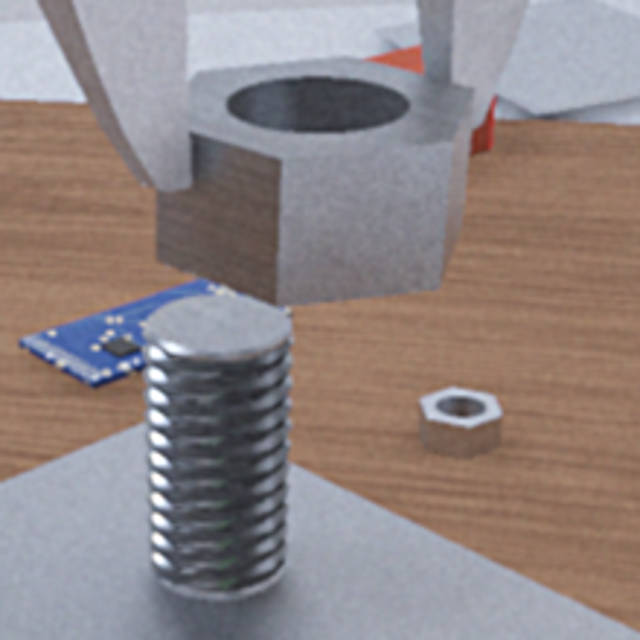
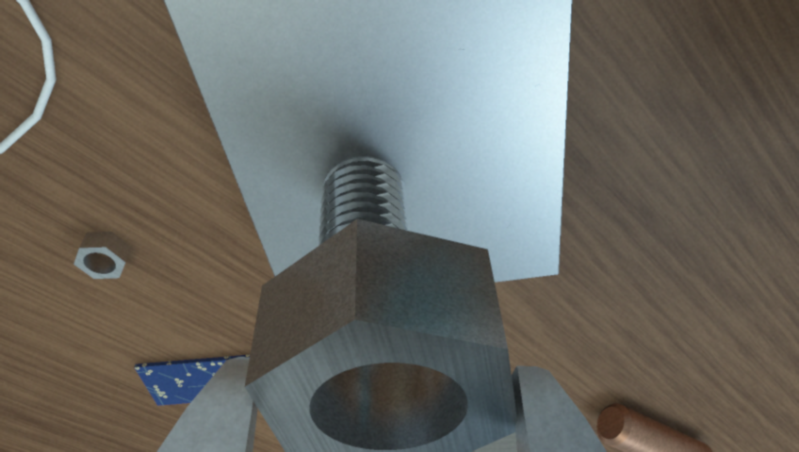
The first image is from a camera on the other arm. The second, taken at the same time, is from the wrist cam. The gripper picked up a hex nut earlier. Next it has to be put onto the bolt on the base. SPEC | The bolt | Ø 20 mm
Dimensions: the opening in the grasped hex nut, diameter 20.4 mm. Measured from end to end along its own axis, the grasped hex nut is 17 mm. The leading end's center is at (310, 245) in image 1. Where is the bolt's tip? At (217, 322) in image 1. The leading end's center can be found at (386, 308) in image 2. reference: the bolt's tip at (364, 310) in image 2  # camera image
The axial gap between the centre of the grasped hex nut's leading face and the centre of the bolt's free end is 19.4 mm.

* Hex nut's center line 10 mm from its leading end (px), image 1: (314, 163)
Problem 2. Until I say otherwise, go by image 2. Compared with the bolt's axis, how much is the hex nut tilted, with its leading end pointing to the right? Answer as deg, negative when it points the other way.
0.7
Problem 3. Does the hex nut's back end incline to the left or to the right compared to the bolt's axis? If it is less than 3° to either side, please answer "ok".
ok
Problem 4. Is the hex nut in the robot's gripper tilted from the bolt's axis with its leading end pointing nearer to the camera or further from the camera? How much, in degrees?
Further, 0.9°
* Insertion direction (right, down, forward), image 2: [-0.04, -0.68, 0.74]
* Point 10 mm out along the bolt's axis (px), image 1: (218, 251)
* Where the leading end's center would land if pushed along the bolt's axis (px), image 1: (306, 395)
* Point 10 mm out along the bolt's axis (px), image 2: (365, 352)
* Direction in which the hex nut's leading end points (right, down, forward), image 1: [0.05, 0.87, 0.49]
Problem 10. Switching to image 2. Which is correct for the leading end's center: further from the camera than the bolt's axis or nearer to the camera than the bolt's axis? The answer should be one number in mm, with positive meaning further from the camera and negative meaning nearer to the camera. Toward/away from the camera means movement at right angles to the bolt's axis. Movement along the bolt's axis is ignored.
-23.7
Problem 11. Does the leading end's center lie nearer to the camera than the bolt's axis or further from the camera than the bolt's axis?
Nearer
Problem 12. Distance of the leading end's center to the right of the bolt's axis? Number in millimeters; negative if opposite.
3.6
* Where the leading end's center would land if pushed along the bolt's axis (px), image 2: (382, 220)
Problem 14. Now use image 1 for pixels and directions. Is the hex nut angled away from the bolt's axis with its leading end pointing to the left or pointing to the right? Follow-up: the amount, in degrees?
Left, 1.1°
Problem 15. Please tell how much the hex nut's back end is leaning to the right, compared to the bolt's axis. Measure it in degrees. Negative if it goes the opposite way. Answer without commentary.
1.1
